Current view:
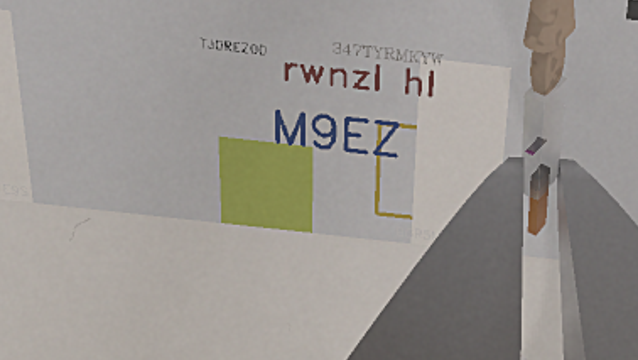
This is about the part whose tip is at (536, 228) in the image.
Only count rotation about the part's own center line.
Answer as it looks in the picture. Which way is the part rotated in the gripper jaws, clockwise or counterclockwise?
clockwise
